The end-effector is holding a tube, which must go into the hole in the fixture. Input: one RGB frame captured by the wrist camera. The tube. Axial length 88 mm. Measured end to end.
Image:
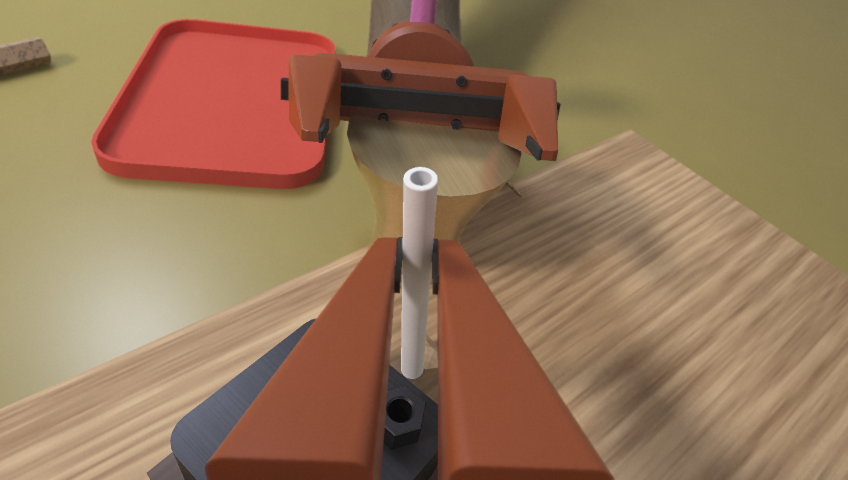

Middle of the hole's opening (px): (400, 409)
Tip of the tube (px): (412, 368)
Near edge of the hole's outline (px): (397, 420)
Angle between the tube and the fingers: 75°
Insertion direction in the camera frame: [-0.14, 0.69, 0.71]
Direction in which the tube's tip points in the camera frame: [-0.04, 0.66, 0.75]
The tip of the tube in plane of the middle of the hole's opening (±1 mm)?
Yes
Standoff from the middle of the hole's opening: 0.6 mm
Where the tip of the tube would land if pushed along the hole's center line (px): (412, 369)
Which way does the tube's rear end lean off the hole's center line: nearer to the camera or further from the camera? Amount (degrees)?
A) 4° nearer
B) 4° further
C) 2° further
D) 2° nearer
A
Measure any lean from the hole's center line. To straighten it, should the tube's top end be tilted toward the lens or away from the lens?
Away from the lens, 4 degrees.
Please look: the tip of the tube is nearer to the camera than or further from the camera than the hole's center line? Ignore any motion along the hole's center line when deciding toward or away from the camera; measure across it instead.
Further
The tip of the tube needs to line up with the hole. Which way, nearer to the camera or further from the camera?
Nearer
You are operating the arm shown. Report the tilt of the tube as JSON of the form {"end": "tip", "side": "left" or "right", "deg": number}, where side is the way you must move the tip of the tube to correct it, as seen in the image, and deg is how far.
{"end": "tip", "side": "left", "deg": 5}
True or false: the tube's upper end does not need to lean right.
false
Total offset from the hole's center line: 15.3 mm
